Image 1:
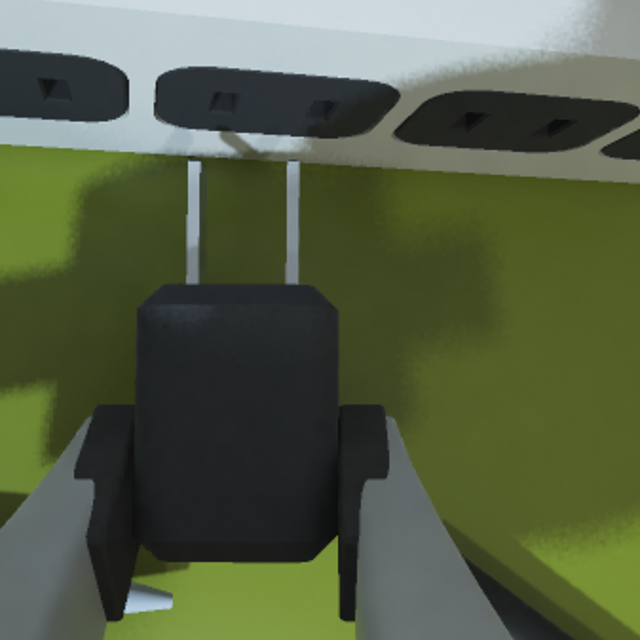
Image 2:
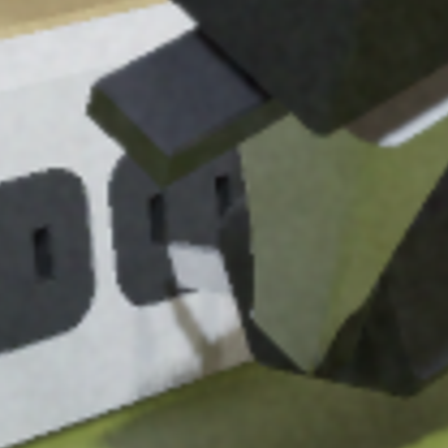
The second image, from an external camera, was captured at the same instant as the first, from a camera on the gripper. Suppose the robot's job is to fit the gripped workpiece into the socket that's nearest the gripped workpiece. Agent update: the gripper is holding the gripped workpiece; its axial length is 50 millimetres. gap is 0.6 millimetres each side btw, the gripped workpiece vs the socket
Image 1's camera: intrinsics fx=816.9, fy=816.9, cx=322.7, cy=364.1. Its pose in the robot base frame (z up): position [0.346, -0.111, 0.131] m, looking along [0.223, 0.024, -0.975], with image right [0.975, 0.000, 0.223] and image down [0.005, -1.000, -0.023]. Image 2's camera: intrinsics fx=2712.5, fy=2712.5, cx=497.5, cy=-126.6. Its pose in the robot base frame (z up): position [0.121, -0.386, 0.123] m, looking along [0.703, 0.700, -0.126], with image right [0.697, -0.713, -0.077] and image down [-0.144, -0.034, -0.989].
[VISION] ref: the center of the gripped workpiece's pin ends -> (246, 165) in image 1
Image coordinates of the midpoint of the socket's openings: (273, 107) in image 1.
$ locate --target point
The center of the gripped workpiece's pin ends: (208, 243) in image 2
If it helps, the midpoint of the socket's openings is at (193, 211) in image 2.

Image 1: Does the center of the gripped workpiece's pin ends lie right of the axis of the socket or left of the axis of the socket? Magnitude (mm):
left, 4 mm

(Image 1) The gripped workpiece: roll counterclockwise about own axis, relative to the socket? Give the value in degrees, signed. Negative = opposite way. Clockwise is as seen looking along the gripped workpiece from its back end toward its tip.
12.9
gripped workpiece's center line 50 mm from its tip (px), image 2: (446, 285)

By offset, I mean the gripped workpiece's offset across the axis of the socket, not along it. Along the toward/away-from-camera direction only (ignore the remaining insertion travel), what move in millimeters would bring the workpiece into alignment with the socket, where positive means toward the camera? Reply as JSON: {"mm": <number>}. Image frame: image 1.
{"mm": 3}

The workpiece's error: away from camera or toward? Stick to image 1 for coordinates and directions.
Away from the camera.
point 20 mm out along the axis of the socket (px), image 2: (282, 228)
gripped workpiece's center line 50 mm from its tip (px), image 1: (241, 547)

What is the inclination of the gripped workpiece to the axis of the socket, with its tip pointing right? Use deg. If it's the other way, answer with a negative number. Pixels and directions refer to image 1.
0.5
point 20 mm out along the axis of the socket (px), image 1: (273, 261)
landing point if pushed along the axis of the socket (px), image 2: (178, 237)

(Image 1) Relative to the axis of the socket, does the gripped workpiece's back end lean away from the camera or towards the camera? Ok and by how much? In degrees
towards, 1.4 degrees

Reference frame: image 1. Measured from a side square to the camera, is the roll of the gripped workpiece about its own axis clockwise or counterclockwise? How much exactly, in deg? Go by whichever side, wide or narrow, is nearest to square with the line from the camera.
counterclockwise, 5.6 degrees
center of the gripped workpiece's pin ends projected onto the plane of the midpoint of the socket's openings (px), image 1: (246, 114)

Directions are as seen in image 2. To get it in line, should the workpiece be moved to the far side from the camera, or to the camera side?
To the far side from the camera, 2 mm.

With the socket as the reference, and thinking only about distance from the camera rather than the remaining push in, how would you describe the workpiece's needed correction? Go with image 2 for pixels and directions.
Further from the camera
